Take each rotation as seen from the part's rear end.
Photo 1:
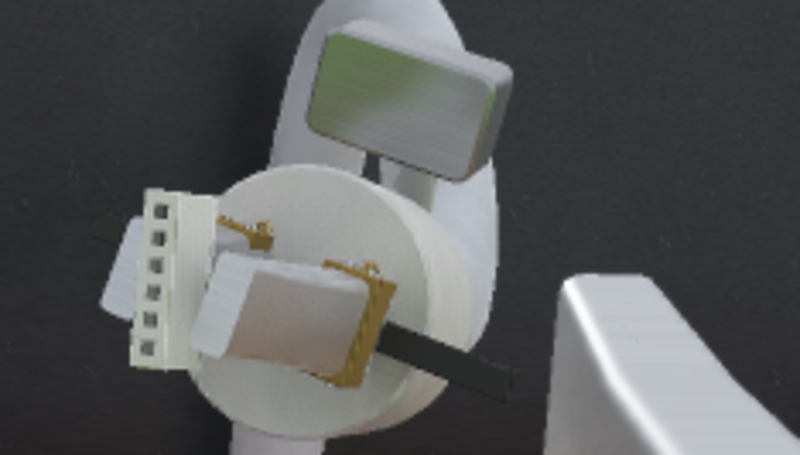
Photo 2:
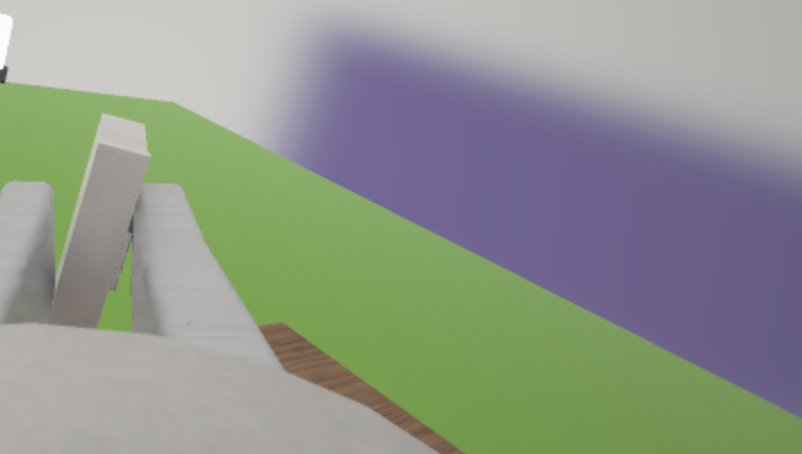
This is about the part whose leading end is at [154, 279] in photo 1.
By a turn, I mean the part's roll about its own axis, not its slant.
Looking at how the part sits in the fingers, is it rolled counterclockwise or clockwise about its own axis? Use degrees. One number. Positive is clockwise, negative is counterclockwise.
15
